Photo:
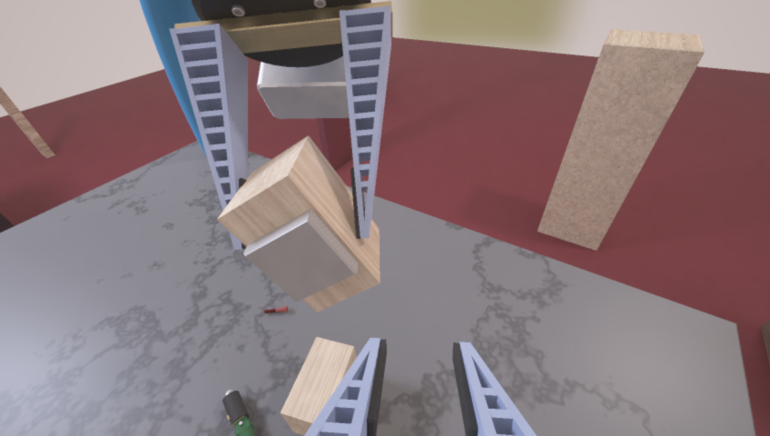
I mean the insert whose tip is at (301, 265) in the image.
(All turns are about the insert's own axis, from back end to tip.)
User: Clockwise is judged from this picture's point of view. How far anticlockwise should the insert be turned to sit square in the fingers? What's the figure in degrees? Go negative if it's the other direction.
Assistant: -26
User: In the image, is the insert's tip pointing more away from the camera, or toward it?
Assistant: Toward
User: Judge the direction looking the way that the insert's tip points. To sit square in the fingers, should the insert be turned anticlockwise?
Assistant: Yes
